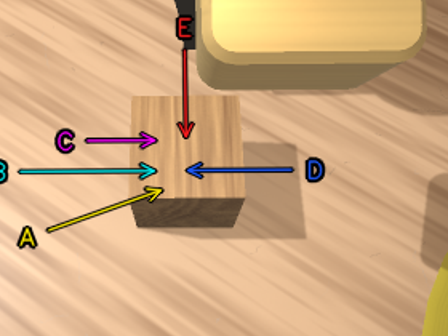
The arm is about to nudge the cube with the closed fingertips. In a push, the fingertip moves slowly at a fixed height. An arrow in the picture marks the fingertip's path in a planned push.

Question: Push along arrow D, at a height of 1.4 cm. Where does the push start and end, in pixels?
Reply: From (291, 169) to (188, 170)

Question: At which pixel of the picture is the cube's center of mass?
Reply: (185, 165)

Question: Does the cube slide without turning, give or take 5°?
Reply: Yes
